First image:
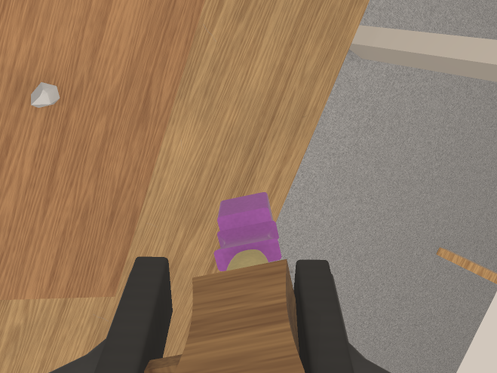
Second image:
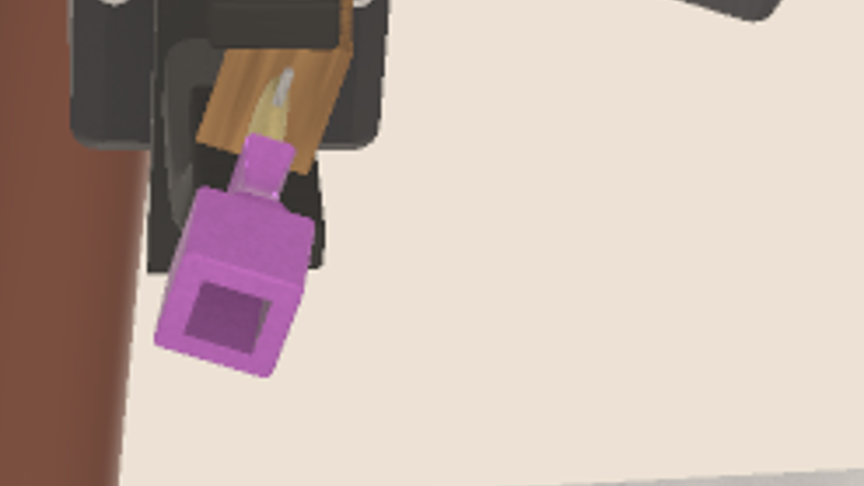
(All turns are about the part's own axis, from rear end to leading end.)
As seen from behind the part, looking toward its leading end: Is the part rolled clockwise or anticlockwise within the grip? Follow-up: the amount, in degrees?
14 deg anticlockwise
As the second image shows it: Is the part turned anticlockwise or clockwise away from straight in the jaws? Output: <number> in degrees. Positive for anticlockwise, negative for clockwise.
-14
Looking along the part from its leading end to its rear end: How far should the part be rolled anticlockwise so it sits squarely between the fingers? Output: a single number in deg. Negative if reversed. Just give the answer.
14
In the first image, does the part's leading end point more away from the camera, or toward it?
Away
